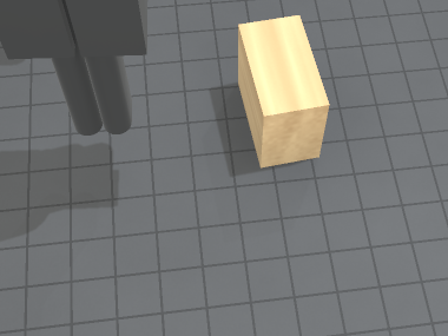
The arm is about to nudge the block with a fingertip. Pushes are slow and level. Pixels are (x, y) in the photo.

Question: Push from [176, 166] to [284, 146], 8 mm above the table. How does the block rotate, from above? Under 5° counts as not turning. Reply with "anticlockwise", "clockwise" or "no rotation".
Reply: anticlockwise
